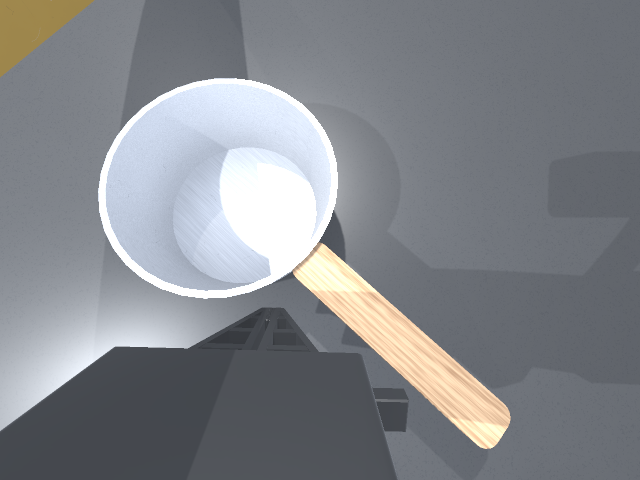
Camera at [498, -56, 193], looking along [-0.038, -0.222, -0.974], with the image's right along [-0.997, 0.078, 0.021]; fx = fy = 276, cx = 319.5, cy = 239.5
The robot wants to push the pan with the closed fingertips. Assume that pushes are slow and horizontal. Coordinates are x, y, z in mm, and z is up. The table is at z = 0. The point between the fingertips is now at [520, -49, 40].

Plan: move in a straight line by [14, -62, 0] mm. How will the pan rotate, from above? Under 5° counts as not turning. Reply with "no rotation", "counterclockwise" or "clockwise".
no rotation

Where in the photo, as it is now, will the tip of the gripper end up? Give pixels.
[243, 212]

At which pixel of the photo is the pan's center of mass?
[247, 210]

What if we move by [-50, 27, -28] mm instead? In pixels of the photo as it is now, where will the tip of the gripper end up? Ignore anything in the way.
[362, 356]
